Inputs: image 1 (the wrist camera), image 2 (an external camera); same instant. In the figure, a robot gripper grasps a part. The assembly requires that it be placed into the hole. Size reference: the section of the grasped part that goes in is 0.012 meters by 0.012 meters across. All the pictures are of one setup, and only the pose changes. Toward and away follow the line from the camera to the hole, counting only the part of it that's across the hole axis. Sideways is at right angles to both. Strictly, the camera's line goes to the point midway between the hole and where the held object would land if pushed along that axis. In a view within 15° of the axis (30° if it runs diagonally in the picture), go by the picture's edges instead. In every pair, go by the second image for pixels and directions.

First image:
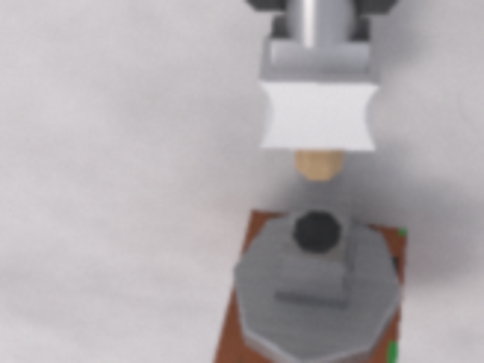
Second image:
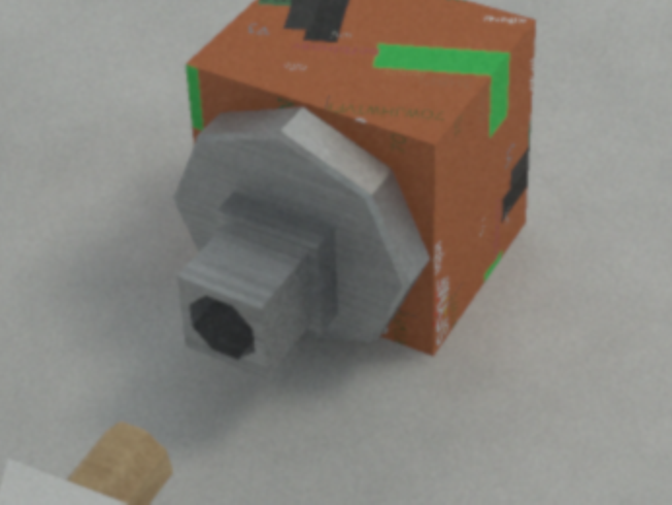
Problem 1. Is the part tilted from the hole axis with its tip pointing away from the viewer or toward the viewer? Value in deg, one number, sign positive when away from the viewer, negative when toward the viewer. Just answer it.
-3

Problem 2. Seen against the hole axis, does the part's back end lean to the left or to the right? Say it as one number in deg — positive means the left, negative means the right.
-2
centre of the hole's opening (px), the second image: [222, 327]
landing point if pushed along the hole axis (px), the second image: [225, 349]
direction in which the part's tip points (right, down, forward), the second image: [0.47, -0.55, 0.69]

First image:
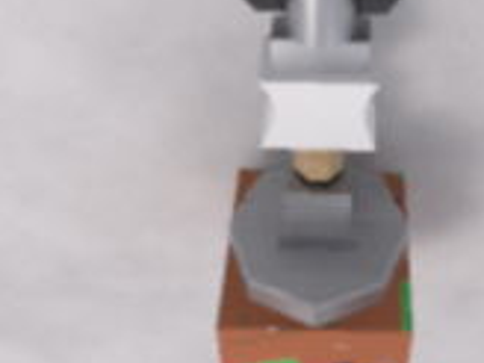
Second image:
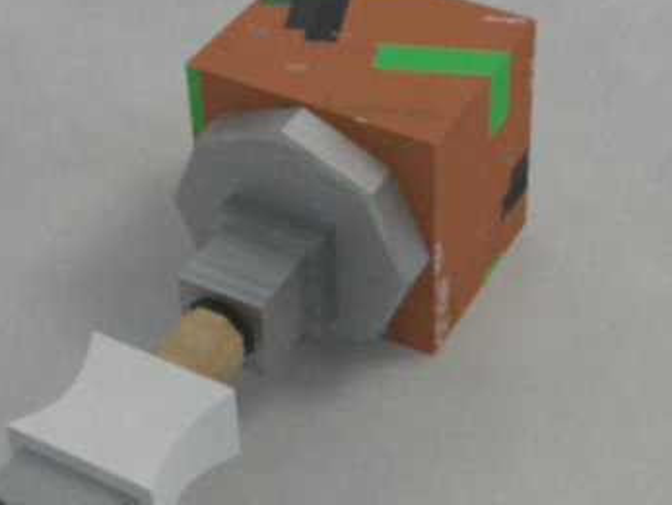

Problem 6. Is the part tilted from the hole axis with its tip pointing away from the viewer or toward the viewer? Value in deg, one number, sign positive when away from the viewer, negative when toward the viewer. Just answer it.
0

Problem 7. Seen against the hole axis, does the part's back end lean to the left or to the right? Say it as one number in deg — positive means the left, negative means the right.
0
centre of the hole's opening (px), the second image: [222, 327]
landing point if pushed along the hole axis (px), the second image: [222, 327]
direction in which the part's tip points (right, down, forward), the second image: [0.47, -0.51, 0.72]
